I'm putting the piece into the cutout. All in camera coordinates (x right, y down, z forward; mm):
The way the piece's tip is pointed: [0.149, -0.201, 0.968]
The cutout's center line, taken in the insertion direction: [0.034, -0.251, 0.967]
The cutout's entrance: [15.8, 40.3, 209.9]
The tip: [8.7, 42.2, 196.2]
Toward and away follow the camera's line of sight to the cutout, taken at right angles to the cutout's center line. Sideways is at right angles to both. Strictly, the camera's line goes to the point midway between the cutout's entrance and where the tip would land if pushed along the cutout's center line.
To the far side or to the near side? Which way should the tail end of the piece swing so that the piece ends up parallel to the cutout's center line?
Far side

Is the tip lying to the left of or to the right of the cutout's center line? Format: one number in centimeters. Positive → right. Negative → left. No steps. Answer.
-0.7

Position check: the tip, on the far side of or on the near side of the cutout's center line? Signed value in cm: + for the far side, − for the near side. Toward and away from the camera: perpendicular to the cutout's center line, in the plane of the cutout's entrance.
-0.2

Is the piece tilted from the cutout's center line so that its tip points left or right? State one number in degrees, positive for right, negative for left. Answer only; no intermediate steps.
6
